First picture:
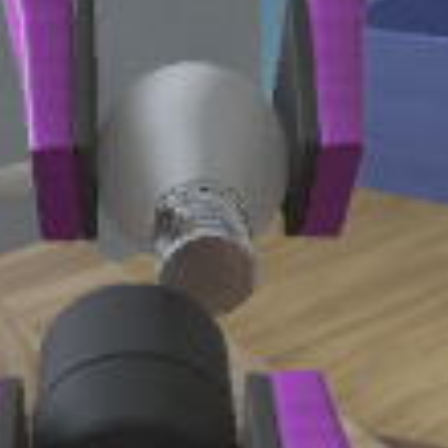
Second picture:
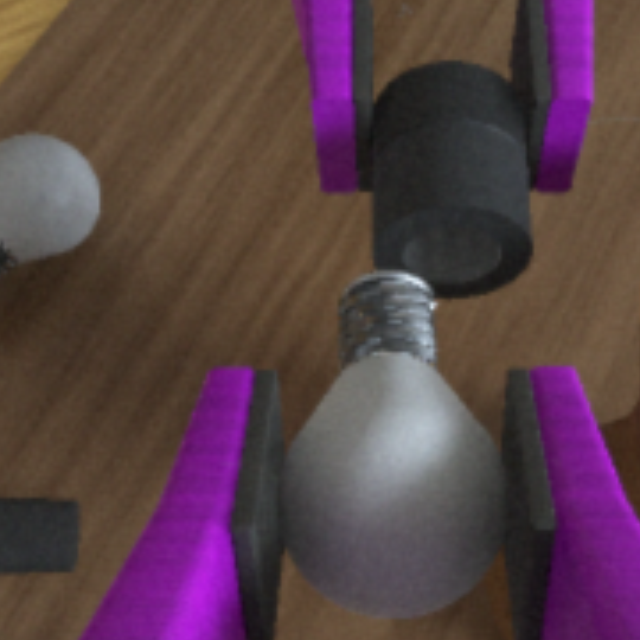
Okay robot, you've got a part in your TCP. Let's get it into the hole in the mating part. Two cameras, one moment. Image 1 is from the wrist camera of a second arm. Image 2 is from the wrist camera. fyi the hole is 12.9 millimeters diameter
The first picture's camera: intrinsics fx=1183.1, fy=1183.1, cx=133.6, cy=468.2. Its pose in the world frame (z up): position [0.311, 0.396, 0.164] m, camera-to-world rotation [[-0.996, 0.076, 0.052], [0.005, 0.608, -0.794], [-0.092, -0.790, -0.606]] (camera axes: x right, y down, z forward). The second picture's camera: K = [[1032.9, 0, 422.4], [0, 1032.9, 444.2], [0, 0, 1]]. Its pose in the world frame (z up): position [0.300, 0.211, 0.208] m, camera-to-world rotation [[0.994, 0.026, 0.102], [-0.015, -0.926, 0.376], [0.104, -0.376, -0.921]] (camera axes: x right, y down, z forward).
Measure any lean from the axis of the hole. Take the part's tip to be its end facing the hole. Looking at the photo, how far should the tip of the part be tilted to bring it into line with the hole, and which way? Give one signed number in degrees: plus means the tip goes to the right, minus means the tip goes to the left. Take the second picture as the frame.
2°
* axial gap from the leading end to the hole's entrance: 9.7 mm
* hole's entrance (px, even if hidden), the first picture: (133, 365)

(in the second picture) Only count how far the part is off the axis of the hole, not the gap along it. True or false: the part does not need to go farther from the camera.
False

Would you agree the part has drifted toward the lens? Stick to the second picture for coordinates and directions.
Yes
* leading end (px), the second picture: (385, 297)
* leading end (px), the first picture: (208, 277)
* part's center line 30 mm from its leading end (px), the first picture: (189, 156)
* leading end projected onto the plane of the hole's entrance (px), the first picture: (213, 323)
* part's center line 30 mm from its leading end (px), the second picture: (394, 525)
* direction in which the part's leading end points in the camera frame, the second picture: [-0.05, -0.90, 0.44]
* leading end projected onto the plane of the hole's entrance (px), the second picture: (385, 231)
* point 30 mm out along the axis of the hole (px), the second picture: (460, 466)

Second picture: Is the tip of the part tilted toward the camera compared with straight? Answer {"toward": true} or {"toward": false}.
{"toward": false}

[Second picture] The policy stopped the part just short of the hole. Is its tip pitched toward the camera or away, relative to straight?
Its tip is pitched away from the camera.
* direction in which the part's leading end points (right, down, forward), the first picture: [0.04, 0.66, -0.75]
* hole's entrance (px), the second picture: (452, 256)
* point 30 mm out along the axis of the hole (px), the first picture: (131, 233)
